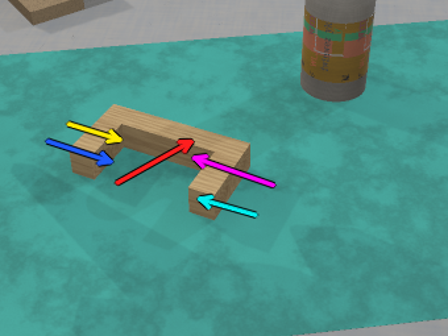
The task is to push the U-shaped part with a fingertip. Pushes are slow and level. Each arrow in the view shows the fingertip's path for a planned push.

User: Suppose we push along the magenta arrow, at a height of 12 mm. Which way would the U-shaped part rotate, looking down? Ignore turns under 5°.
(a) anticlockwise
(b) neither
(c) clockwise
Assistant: b

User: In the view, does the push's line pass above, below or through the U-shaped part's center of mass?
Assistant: Through it

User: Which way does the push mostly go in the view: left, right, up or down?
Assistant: left

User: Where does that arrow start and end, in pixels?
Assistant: From (273, 185) to (194, 157)
